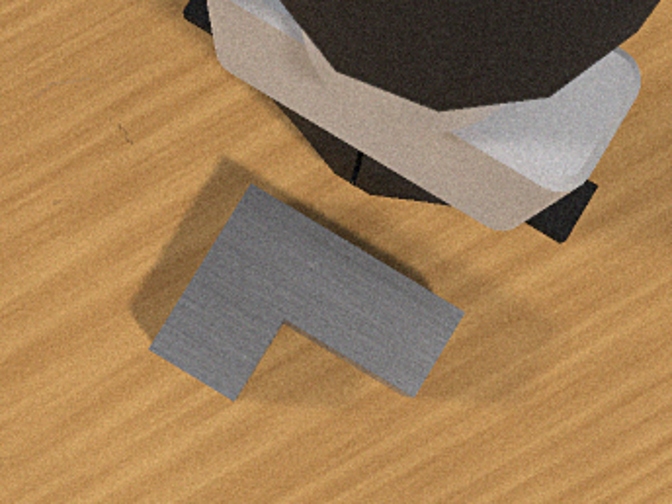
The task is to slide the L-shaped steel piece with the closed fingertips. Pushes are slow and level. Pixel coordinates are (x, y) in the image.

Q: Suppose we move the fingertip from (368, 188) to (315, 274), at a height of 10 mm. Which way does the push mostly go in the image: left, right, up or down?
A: down

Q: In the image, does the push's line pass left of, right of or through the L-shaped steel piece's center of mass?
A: Through it

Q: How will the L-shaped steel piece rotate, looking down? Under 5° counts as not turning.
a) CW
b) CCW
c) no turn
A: c
